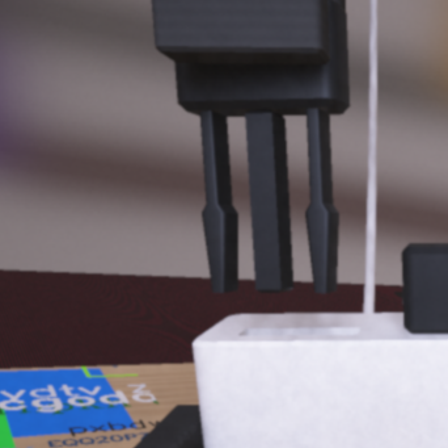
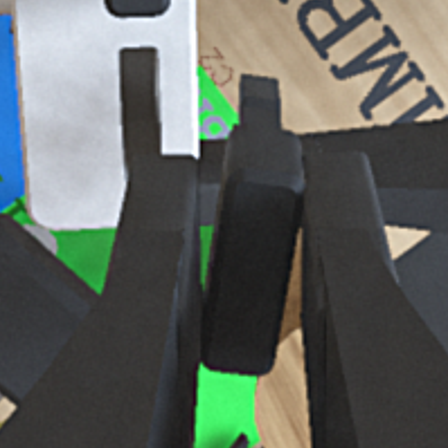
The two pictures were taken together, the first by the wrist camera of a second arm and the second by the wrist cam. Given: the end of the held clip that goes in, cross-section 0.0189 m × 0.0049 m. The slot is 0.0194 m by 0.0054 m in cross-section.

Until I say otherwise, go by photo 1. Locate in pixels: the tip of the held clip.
(275, 291)
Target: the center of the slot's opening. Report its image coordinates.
(300, 331)
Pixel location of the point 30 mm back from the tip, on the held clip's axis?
(263, 72)
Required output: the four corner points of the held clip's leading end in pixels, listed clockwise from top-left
(211, 292), (227, 290), (337, 291), (326, 293)
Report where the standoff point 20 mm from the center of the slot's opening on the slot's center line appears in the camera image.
(291, 207)
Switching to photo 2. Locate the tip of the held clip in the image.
(249, 138)
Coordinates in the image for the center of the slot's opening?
(140, 116)
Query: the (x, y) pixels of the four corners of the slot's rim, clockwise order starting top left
(117, 47), (158, 45), (163, 182), (123, 184)
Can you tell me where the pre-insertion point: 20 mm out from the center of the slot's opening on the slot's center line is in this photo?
(145, 174)
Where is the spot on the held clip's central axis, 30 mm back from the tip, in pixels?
(250, 241)
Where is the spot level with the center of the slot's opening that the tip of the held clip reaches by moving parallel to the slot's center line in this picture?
(242, 114)
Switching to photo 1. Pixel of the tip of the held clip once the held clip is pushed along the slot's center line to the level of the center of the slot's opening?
(280, 351)
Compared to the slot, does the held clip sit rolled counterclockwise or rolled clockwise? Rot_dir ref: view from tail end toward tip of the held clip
clockwise
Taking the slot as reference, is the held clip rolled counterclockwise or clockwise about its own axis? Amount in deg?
clockwise, 9 degrees
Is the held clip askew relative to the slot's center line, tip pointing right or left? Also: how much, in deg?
left, 1 degree
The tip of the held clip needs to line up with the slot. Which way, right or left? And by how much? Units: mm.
right, 3.3 mm
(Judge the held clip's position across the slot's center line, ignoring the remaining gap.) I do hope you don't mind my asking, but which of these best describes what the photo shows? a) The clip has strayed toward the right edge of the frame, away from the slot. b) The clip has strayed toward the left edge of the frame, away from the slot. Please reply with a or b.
b
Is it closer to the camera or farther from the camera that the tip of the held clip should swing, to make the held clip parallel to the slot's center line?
farther
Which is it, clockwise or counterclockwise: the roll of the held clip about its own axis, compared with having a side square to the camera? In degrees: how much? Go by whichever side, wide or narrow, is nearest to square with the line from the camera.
clockwise, 23 degrees
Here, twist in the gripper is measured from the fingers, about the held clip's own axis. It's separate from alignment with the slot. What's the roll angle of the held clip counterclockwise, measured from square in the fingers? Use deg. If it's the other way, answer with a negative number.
-9
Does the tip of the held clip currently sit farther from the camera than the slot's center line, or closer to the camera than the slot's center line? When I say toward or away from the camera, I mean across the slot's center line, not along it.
closer
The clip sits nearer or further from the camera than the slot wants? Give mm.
Nearer, 13.1 mm.
